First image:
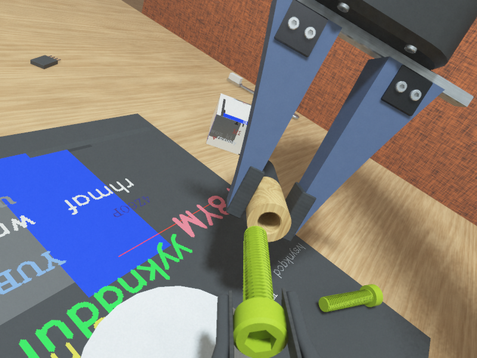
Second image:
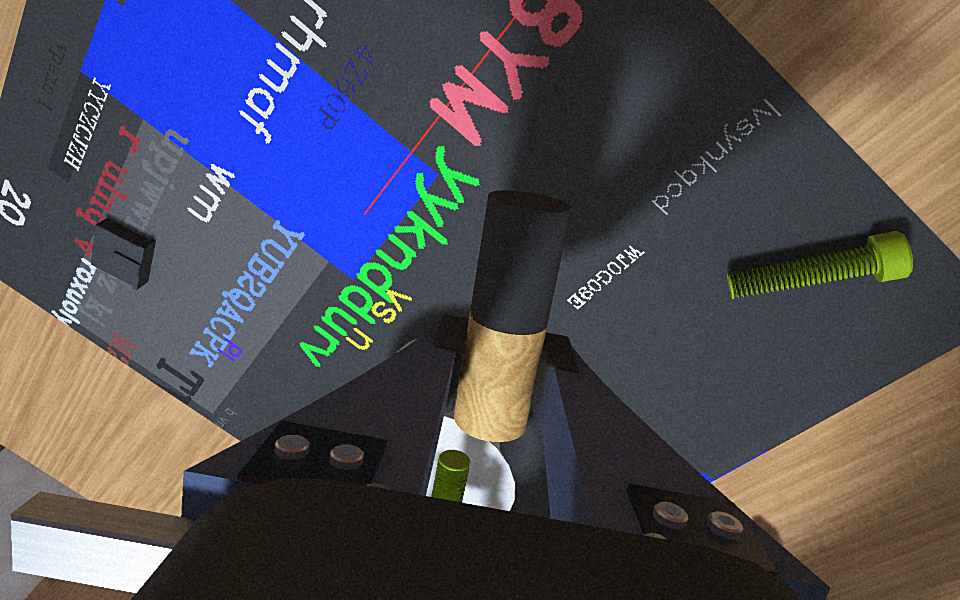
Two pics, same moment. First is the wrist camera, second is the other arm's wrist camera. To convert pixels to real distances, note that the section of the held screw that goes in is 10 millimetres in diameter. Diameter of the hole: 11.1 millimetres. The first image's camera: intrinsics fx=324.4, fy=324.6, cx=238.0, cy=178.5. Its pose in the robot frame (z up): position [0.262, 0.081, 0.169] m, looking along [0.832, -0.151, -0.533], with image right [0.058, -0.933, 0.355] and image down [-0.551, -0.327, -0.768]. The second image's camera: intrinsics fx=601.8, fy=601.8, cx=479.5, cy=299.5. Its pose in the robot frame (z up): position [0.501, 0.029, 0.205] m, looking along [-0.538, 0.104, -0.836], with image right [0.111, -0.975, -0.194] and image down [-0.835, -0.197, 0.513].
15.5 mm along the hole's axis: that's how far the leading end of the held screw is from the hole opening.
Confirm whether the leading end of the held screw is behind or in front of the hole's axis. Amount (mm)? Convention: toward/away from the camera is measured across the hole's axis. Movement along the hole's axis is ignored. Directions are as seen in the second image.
Behind, 0.3 mm
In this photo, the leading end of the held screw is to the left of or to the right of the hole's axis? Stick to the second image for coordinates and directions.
Left
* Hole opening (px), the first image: (269, 223)
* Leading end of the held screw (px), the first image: (255, 235)
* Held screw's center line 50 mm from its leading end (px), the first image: (260, 331)
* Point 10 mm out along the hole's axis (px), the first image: (271, 234)
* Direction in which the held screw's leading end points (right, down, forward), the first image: [0.02, -0.39, 0.92]
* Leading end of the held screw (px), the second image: (454, 459)
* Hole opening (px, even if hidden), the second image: (490, 420)
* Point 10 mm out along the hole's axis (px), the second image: (484, 449)
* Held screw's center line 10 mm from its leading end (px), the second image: (449, 485)
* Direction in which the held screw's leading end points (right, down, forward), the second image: [0.18, -0.91, -0.38]
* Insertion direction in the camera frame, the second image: [0.15, -0.92, -0.36]
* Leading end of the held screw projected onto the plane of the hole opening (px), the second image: (461, 414)
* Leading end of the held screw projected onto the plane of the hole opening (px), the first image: (253, 217)
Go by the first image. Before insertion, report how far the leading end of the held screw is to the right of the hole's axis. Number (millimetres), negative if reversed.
-7.0
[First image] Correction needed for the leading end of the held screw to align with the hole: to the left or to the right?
Right
